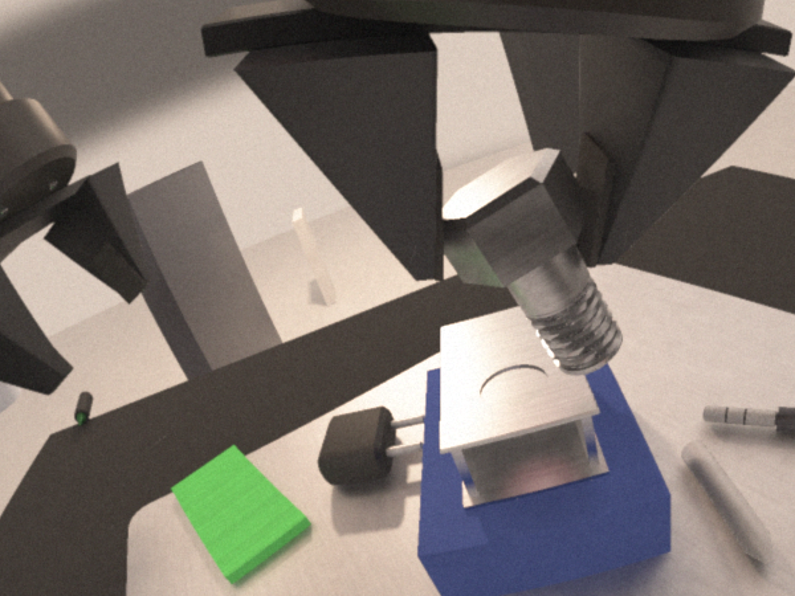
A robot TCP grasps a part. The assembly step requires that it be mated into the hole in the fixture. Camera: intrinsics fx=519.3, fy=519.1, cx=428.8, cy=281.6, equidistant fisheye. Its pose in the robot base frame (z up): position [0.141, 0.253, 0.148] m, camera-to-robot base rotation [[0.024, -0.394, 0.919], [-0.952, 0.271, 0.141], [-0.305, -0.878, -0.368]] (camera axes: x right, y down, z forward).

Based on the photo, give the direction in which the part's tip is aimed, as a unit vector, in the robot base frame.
[-0.01, -0.27, -0.96]

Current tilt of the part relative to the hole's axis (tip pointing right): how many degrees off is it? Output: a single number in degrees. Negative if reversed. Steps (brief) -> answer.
Tip at [590, 350]
50 mm back along its center line: [495, 193]
If it were straight, that would be at [550, 170]
The difference has a component of 59.4 px left
At about 4.33 px/mm, that's 59.4 / 4.33 = 13.7 mm
Its top leans asin(13.7 / 50) = 16° that way, so its tip points right
So: +16

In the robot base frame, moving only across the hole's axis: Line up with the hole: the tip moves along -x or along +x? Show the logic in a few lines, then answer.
Move right ≈ -23.6 mm, along [-0.05, -1.00, 0.00]
Move farther from the camera ≈ 12.5 mm, along [1.00, -0.05, 0.00]
x: -23.6 × -0.05 + 12.5 × 1.0 = 13.7 mm
So: +x

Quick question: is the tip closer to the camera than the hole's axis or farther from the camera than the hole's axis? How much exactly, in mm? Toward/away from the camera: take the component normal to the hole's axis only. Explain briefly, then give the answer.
Tip at [590, 350], hole at [513, 385]
Gap along the axis ≈ 13.7 mm
Pushed straight in, it lands at [597, 390]
Its miss has a component of 25.5 px closer to the camera
Scale that way ≈ 2.04 px/mm
Offset = 25.5 / 2.04 = 12.5 mm
So: Closer, 12.5 mm

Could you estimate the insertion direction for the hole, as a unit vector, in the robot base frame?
[0.00, 0.00, -1.00]

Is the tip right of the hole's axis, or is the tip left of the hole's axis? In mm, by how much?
Right, 23.6 mm

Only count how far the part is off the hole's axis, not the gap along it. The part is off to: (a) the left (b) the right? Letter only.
b
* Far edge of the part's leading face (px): [584, 334]
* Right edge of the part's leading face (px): [620, 334]
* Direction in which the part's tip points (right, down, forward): [0.55, 0.77, 0.31]
